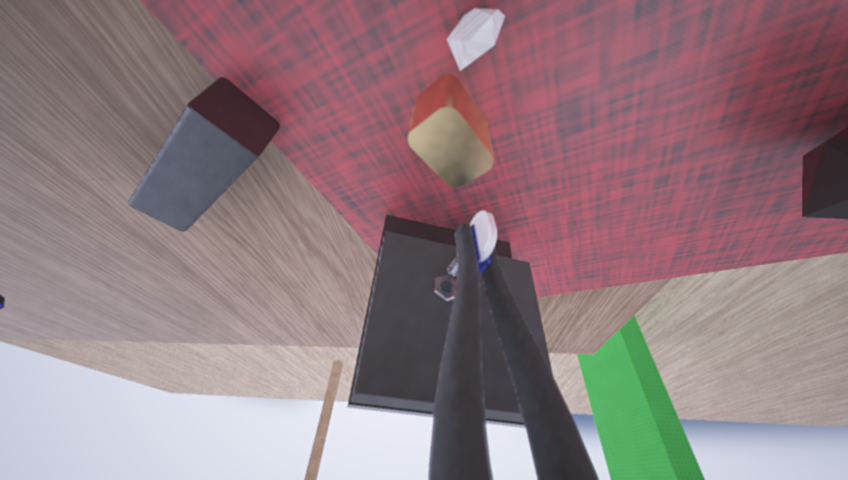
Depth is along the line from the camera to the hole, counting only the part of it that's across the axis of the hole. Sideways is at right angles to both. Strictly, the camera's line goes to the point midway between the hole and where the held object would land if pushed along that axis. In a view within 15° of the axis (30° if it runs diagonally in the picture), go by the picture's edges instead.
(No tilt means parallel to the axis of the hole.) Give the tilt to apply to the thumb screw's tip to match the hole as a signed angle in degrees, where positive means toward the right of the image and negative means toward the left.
+4°
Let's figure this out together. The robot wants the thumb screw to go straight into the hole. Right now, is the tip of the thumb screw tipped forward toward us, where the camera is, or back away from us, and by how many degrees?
Forward toward us, 12 degrees.
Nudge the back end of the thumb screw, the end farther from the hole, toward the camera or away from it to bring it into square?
Toward the camera
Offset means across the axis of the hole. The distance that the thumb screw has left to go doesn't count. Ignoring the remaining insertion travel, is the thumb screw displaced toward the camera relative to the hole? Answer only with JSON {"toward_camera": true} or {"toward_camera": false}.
{"toward_camera": false}
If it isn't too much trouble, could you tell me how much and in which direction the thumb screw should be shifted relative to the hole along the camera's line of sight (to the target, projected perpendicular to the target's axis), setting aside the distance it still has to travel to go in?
7 mm toward the camera
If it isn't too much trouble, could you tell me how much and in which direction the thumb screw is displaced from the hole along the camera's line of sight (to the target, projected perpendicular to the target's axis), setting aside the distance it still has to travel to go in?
7 mm away from the camera
